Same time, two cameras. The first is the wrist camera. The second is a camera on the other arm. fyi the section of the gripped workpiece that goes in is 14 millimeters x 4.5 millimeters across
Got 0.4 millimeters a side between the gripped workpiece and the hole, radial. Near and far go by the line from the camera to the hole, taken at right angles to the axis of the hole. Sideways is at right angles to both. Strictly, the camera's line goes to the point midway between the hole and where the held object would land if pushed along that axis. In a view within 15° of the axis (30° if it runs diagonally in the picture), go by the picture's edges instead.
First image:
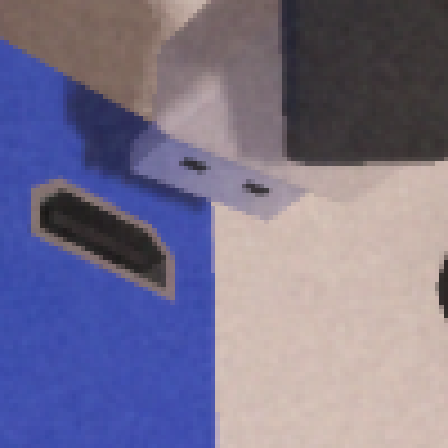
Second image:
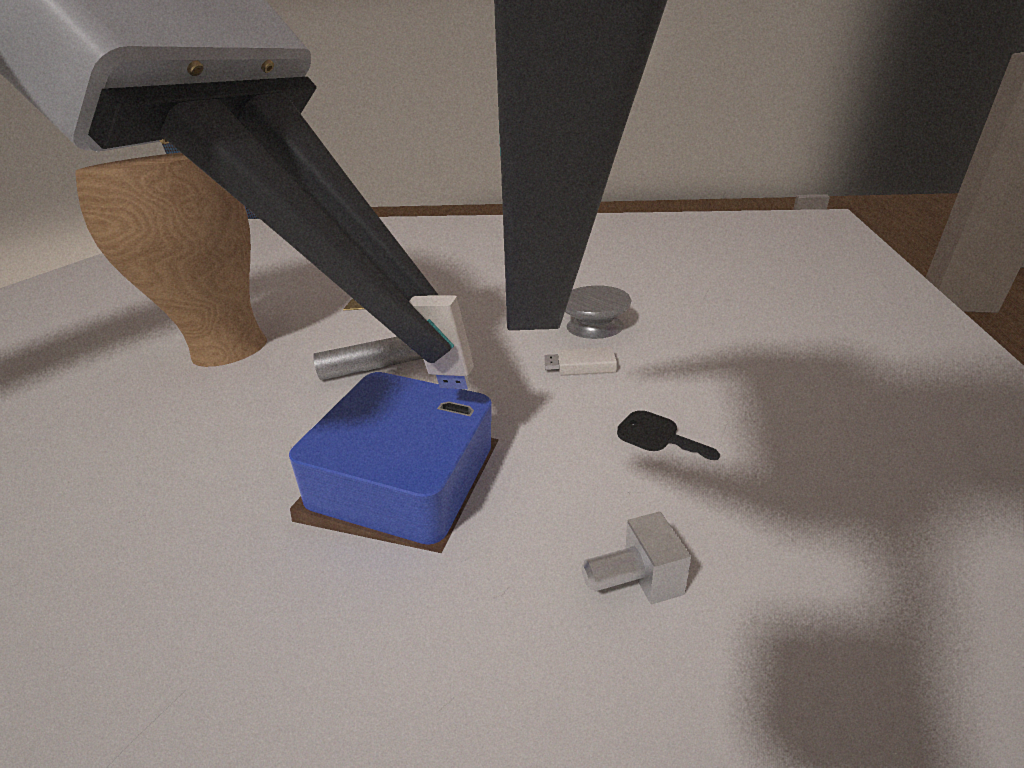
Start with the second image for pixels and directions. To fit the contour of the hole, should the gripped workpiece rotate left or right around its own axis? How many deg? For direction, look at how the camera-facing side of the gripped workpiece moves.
Left, 1°
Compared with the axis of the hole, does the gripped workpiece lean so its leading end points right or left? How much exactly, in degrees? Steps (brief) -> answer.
Leading end at (455, 385)
30 mm back along its center line: (439, 329)
If it were straight, that would be at (453, 327)
The difference has a component of 14.1 px left
At about 2.4 px/mm, that's 14.1 / 2.4 = 5.9 mm
Its back end leans asin(5.9 / 30) = 11° that way, so its leading end points right
Final answer: Right, 11°
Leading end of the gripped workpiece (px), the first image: (200, 174)
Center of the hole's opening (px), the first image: (105, 235)
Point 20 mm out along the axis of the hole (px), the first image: (254, 135)
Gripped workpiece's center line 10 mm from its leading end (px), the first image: (263, 123)
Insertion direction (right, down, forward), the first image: [-0.71, 0.28, 0.65]
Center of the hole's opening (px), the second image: (456, 408)
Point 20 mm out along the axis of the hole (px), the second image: (455, 372)
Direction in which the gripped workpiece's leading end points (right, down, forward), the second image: [0.16, 0.79, 0.60]
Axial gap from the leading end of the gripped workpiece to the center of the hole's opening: 13.0 mm
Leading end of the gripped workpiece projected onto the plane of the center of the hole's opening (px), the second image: (456, 408)
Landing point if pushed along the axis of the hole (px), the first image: (105, 237)
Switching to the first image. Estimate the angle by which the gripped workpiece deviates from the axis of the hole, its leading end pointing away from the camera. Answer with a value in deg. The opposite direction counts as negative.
11
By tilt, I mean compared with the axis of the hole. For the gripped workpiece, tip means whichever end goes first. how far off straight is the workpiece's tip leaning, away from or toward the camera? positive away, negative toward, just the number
+11°
